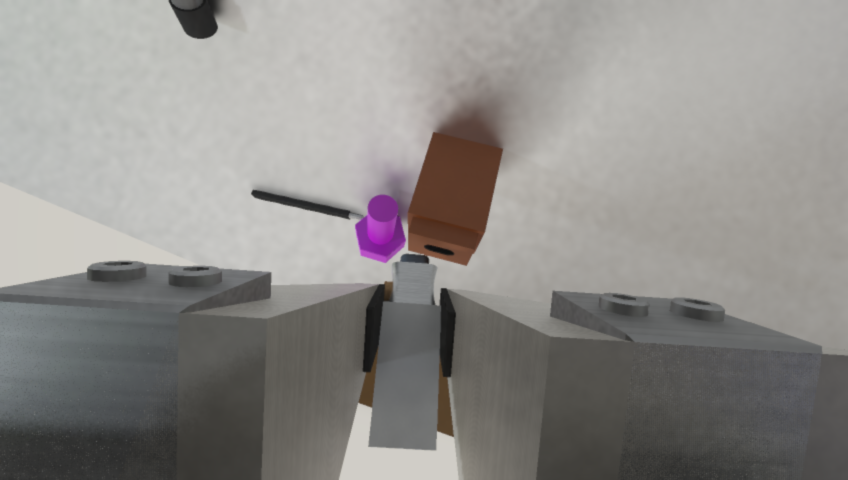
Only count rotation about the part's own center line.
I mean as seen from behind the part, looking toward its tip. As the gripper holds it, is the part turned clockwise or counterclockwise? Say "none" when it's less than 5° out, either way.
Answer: none
